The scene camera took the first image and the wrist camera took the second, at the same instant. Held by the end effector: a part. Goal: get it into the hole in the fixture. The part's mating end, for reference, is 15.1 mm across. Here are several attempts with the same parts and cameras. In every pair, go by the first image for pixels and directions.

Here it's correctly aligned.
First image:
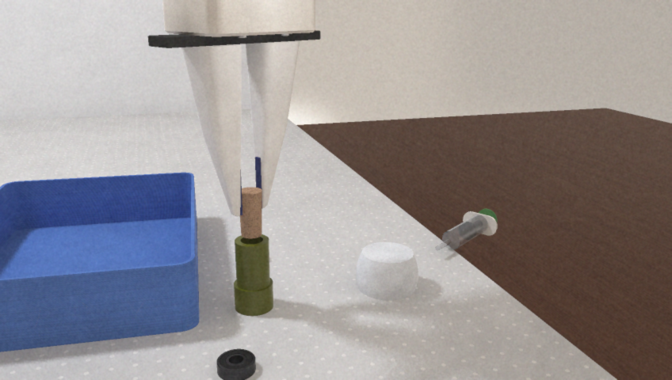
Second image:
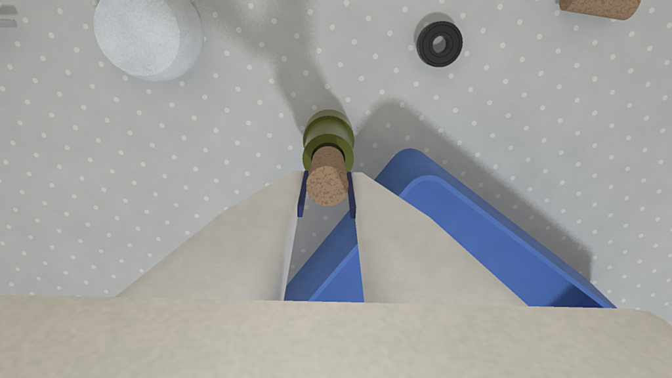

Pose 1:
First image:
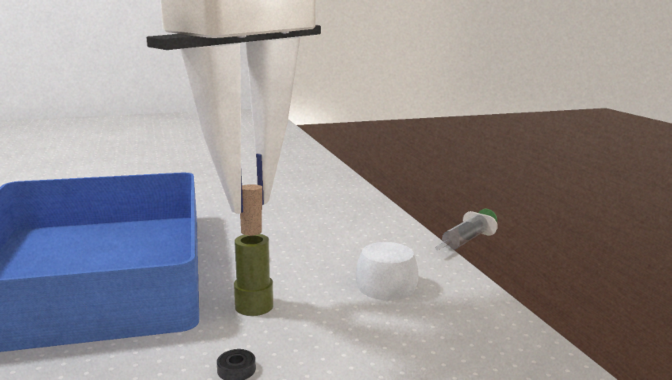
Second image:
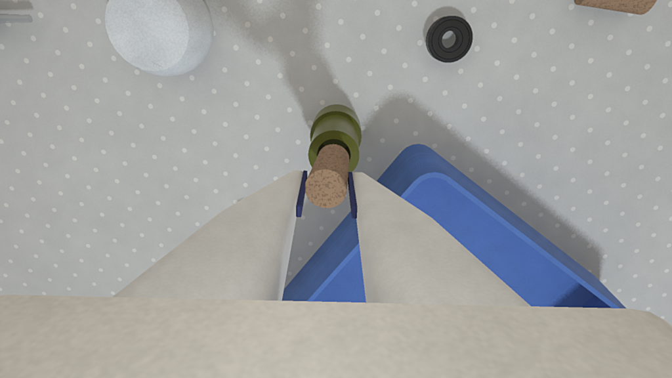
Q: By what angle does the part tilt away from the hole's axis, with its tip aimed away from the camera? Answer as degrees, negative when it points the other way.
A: -4
